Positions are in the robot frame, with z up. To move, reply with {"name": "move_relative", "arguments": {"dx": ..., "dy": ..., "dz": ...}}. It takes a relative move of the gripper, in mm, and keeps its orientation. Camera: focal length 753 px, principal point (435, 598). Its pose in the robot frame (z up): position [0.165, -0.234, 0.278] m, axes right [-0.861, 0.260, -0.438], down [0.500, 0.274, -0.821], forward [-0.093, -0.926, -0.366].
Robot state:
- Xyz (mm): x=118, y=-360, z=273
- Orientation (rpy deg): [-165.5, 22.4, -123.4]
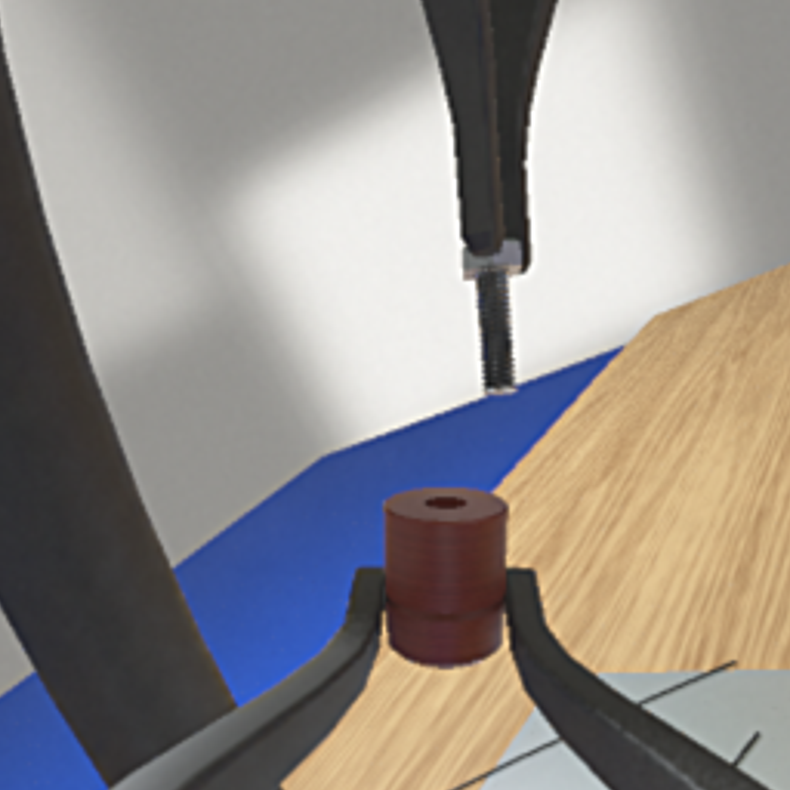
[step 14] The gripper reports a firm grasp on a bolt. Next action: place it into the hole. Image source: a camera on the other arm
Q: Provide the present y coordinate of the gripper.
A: -360 mm
